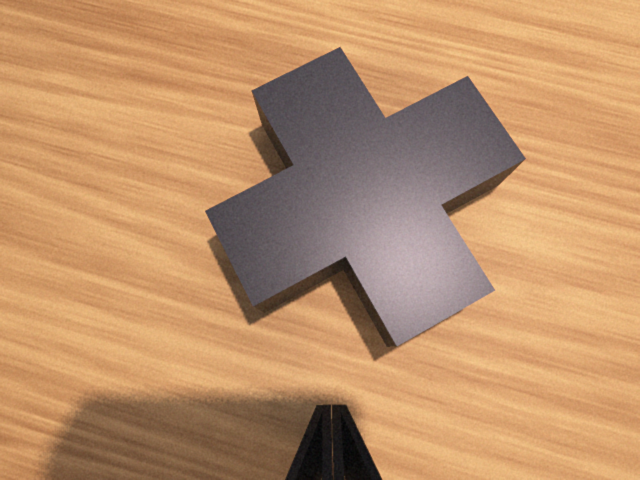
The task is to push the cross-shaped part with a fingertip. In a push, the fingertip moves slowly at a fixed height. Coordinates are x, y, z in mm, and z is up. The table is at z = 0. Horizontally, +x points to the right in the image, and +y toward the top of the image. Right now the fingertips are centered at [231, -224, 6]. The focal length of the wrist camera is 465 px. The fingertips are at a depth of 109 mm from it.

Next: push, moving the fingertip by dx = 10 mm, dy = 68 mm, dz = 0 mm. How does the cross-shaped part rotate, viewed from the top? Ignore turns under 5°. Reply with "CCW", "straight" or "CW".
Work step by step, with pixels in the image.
The push goes from [332, 432] to [369, 160].
In the image, it goes mostly up.
The center of mass is at [363, 197].
The push's line passes through the center of mass.
Pushing up, through the center of mass, slides it with almost no turn.
Answer: straight
